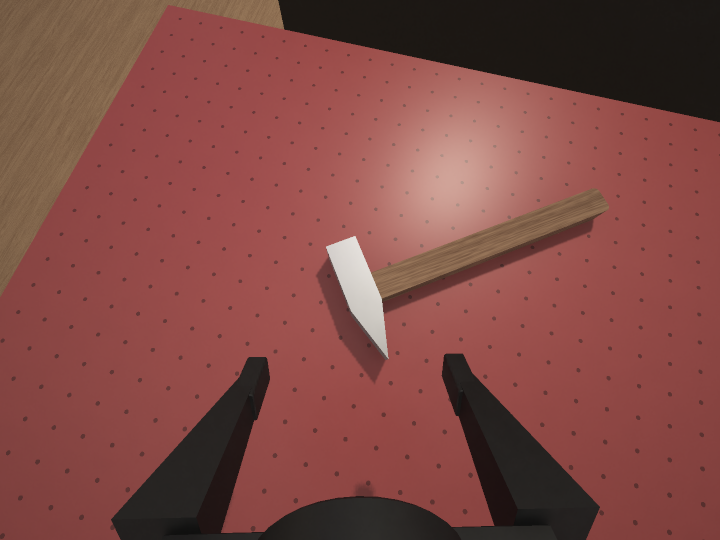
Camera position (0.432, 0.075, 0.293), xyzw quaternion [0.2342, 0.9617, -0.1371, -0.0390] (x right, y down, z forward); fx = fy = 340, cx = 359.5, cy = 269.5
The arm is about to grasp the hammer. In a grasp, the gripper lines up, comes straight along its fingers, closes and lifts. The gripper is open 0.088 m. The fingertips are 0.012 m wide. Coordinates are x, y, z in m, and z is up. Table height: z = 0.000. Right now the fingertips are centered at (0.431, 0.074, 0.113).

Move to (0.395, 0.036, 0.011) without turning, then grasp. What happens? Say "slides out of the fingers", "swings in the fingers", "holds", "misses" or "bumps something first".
holds

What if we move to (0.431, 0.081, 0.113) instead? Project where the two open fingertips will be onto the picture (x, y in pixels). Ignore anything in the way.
(274, 382) and (450, 378)

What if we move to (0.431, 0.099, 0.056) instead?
(306, 405) and (441, 402)

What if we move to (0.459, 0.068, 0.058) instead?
(247, 380) and (381, 378)

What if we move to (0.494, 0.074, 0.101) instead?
(161, 427) and (332, 424)
